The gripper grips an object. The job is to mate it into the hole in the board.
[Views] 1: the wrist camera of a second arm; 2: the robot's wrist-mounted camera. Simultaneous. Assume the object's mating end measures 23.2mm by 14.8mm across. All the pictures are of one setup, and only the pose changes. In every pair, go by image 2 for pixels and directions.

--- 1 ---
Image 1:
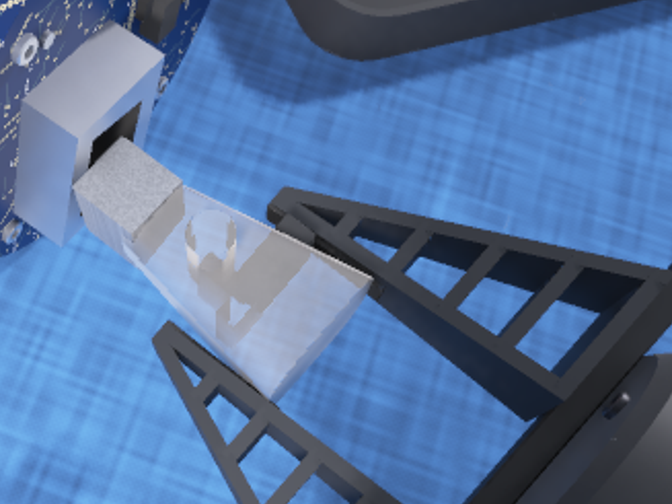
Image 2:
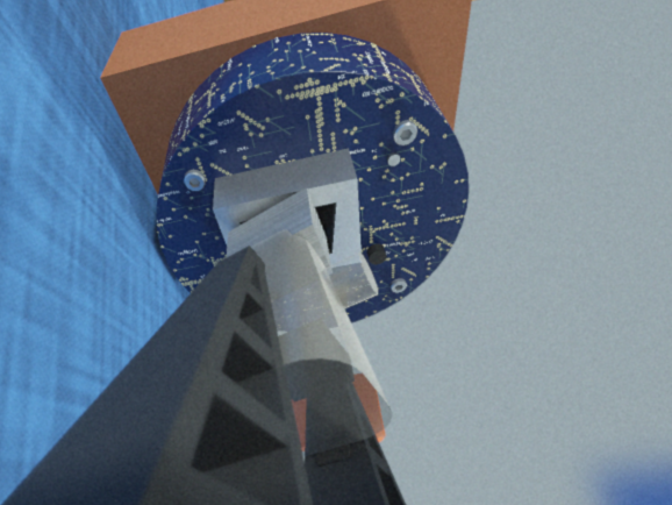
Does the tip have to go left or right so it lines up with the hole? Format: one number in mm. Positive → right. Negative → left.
2.9

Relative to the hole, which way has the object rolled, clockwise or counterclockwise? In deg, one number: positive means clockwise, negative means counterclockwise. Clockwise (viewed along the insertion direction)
-19.8
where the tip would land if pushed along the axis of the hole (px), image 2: (280, 226)

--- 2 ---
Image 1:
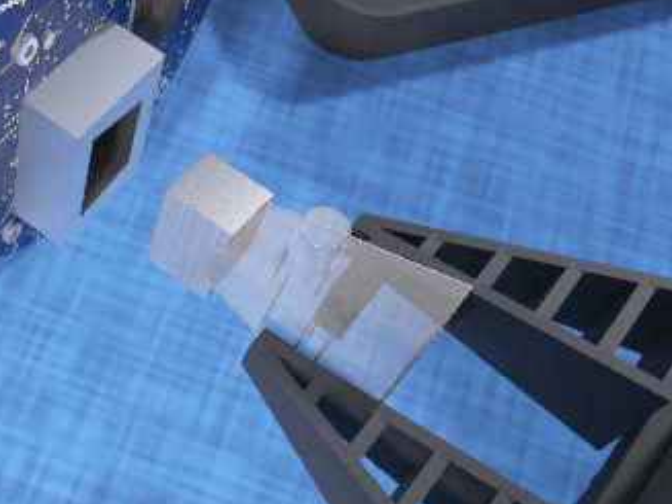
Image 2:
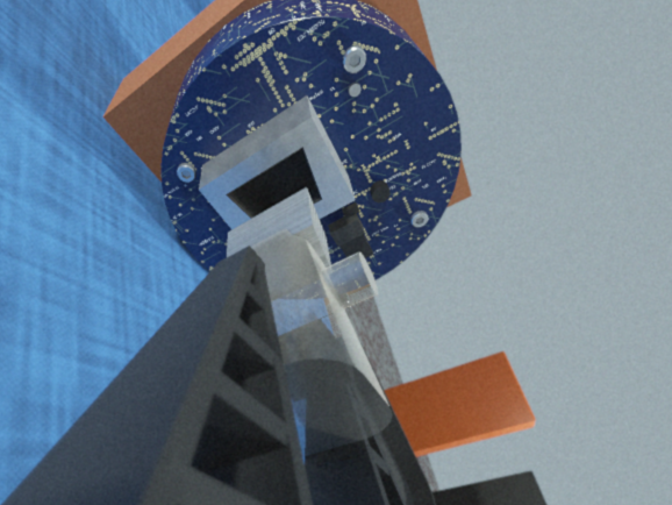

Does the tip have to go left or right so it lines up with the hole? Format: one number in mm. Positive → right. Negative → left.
0.0

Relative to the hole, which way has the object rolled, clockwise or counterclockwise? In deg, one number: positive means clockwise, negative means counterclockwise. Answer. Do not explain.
0.0
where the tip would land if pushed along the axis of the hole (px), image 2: (278, 194)
